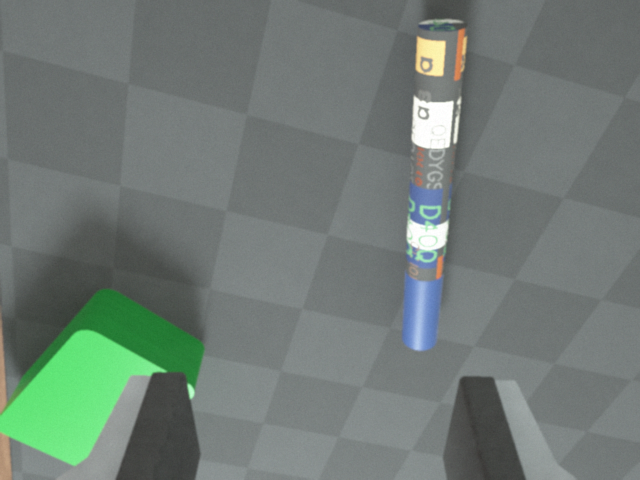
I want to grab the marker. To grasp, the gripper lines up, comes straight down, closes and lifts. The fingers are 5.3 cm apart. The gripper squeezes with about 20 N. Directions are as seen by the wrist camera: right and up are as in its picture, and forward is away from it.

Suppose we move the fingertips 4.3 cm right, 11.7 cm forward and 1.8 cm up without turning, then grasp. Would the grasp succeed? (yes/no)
no
